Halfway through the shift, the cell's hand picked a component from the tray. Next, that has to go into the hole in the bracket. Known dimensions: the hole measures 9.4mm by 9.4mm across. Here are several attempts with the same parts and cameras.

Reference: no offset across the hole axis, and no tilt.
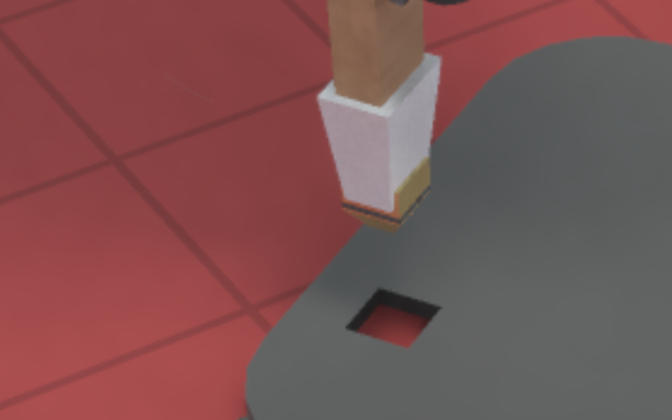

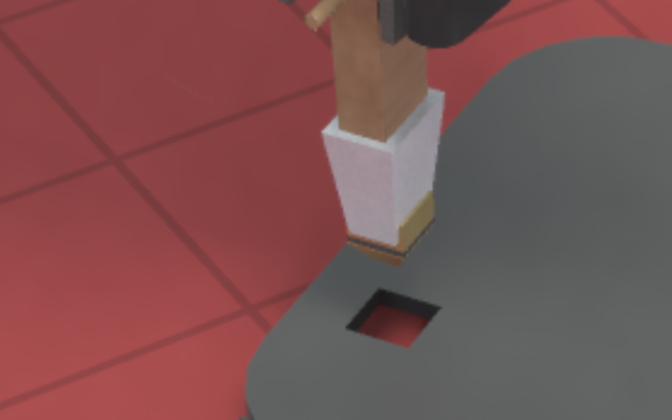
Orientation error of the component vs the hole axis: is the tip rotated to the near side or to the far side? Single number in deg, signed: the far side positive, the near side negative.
0
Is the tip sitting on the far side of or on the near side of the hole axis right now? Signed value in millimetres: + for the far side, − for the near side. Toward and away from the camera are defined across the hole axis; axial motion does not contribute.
-0.1
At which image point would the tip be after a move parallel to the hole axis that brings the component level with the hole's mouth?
(395, 318)
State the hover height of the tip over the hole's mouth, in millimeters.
10.7

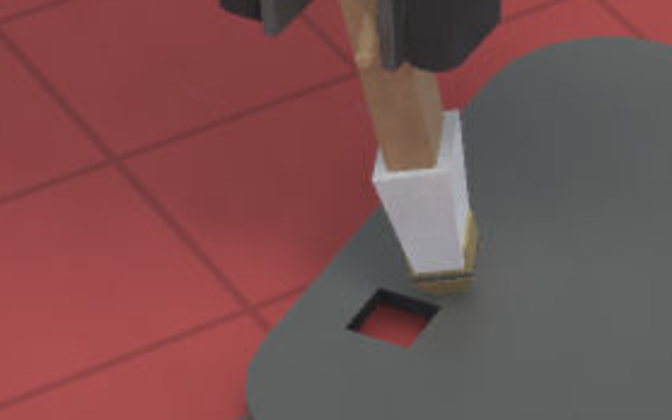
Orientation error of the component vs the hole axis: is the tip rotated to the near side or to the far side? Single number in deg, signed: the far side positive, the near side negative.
-3
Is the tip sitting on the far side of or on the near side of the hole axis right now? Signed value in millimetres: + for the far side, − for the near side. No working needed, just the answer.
5.3
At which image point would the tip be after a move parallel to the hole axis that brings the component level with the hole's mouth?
(452, 289)
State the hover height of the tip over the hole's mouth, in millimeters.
0.9

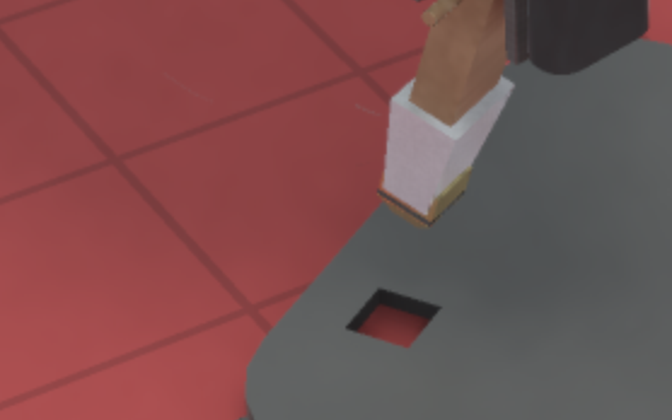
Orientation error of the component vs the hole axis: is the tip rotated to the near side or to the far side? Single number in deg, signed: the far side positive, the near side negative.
9
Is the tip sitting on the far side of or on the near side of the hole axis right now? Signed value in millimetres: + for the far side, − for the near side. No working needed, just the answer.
5.9
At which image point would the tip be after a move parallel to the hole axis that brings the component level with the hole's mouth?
(418, 288)
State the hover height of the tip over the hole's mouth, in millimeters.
12.6

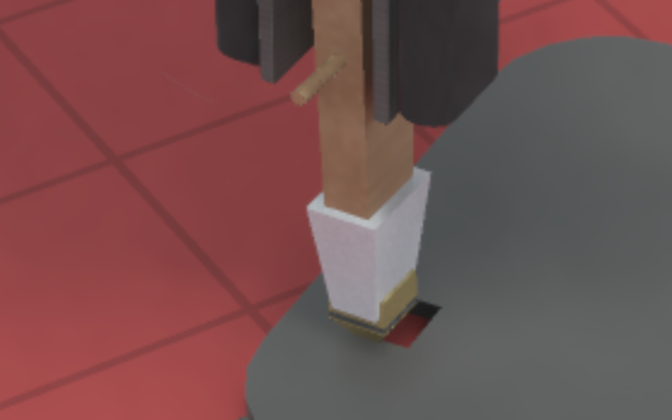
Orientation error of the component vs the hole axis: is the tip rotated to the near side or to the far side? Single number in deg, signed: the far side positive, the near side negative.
-1
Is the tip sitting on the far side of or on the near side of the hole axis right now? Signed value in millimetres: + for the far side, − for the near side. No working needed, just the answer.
-2.7
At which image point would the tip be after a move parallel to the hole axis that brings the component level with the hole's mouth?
(374, 332)
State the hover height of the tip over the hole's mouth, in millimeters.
0.2
